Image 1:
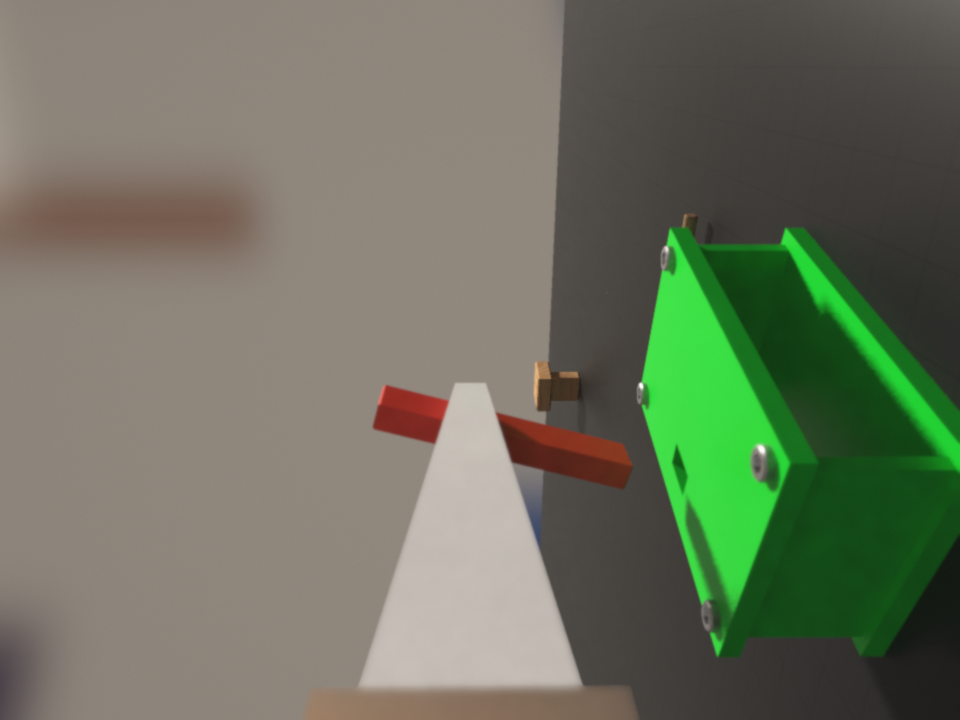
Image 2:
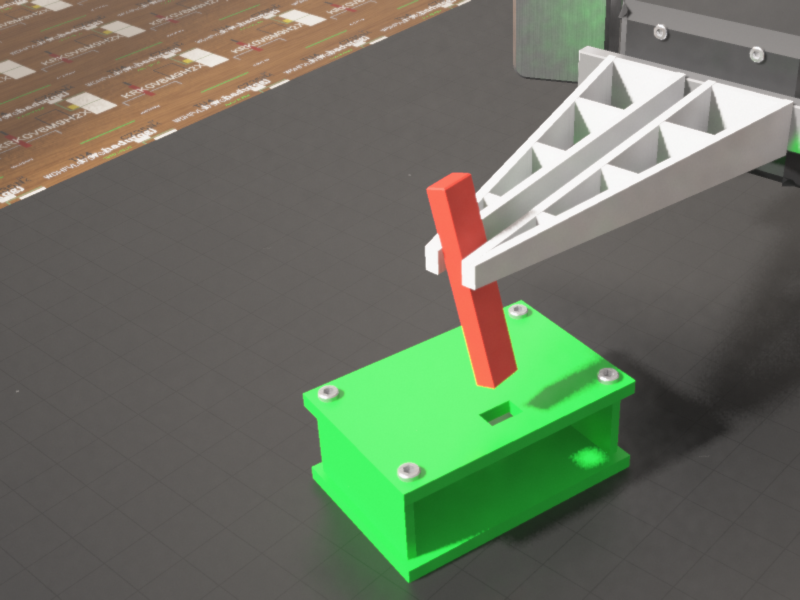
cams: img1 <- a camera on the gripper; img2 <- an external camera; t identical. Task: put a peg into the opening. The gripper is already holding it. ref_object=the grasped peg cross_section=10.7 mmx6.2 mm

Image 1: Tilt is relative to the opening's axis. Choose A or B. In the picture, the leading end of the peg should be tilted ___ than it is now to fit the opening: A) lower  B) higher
B
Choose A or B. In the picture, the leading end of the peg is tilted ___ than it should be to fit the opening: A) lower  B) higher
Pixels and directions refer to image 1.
A
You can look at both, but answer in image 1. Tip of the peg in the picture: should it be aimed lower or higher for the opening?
higher
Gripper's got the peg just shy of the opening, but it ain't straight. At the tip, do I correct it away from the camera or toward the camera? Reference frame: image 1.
Toward
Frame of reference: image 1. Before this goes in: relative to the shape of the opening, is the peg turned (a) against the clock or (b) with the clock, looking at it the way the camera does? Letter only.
a
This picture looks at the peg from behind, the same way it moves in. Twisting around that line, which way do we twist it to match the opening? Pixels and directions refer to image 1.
Clockwise.
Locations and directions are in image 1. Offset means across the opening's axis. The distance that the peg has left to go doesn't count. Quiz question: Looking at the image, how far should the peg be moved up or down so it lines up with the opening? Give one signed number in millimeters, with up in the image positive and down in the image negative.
-0.7 mm
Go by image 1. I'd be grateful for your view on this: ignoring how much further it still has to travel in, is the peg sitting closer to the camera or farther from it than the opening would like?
farther
